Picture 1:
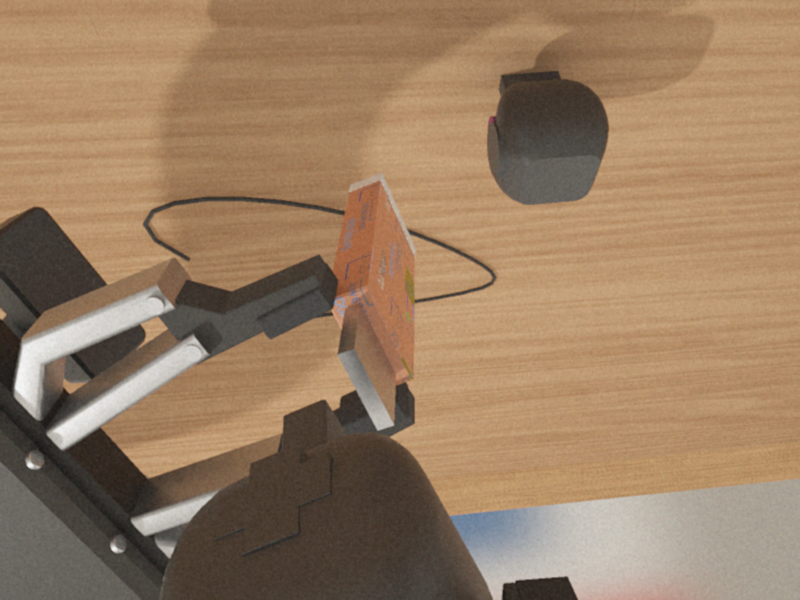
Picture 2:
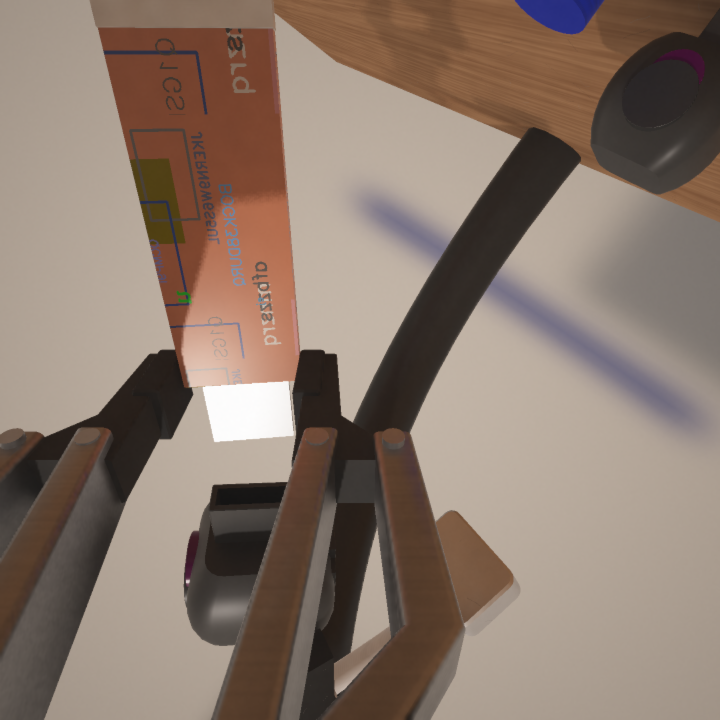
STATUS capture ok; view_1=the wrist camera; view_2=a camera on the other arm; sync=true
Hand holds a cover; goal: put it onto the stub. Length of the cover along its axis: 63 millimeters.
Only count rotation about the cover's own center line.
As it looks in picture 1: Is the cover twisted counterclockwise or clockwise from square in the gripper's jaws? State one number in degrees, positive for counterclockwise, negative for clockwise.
23
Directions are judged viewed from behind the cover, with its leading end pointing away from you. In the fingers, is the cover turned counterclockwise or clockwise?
counterclockwise
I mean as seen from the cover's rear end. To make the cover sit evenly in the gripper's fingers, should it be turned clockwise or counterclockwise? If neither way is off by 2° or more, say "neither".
clockwise
